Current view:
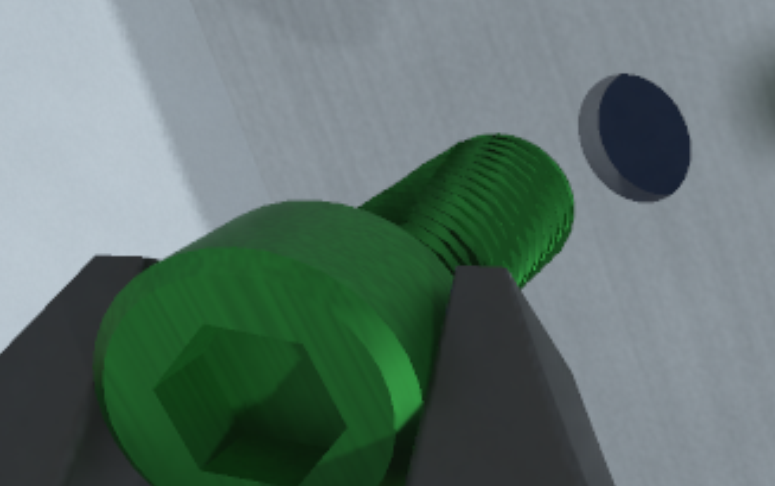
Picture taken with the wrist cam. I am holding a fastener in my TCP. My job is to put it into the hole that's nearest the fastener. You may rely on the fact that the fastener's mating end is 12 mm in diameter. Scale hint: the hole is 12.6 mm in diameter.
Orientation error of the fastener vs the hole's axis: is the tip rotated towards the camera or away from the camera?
away
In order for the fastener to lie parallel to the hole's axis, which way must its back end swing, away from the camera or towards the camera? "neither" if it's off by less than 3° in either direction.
away
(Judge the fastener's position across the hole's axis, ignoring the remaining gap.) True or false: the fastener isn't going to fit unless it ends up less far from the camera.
False
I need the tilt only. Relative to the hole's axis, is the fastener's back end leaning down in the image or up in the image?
down
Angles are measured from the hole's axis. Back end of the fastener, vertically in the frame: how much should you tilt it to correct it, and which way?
8°, up
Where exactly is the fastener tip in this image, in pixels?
[506, 200]
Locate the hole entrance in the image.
[634, 139]
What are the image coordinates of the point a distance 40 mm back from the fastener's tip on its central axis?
[287, 378]
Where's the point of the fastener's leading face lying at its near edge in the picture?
[567, 174]
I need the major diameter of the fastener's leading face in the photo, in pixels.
146 px
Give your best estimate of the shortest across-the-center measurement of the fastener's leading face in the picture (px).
125 px
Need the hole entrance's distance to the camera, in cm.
15.9 cm
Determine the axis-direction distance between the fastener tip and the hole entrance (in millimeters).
21.9 mm
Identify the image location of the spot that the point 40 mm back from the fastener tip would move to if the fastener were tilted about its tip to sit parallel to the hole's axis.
[78, 357]
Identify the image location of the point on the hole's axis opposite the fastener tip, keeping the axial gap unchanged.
[482, 192]
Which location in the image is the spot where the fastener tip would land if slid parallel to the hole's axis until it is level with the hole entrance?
[655, 145]
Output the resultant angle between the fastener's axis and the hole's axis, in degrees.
20°
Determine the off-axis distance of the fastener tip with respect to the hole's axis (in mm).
2.3 mm
